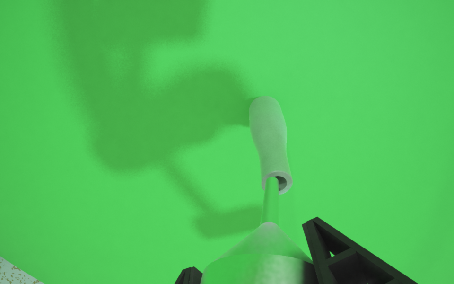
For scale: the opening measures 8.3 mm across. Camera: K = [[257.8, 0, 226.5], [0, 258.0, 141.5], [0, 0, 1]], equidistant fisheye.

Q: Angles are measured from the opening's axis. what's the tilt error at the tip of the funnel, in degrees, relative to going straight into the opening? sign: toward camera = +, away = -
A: +2°
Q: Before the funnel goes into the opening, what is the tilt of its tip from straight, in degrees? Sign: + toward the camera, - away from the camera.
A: +2°
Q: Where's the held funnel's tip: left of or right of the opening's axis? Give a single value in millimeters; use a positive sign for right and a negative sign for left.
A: -1.9
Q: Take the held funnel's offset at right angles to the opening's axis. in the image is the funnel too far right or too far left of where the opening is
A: too far left
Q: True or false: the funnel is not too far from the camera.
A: True
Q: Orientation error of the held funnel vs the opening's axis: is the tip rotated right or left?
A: right
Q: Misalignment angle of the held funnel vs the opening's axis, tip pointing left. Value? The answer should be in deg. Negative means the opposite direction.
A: -7
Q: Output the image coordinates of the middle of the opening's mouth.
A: (277, 183)
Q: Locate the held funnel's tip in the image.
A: (272, 181)
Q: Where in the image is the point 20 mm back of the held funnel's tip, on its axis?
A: (269, 220)
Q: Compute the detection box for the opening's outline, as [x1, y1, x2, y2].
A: [267, 176, 286, 191]
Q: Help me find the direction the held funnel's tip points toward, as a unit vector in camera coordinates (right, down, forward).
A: [0.17, -0.55, 0.82]
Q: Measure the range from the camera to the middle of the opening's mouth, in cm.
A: 10.9 cm
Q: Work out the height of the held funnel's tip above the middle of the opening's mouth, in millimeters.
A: 2.8 mm
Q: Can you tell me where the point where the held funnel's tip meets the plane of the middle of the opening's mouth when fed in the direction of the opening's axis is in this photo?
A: (271, 177)
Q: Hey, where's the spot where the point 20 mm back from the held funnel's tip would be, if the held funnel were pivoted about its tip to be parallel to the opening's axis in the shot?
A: (276, 218)
